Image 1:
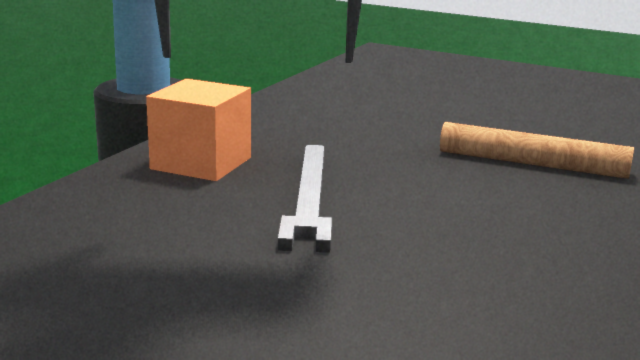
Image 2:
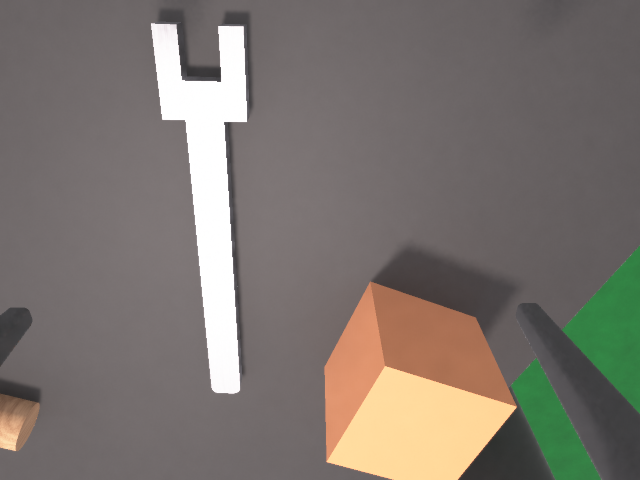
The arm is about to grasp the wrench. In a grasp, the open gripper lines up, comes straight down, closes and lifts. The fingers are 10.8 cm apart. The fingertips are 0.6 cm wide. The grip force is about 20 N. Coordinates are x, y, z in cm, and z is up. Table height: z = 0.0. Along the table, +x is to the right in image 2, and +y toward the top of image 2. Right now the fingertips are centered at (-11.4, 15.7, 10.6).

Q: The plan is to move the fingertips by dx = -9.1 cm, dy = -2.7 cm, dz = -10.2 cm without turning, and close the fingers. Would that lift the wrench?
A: No
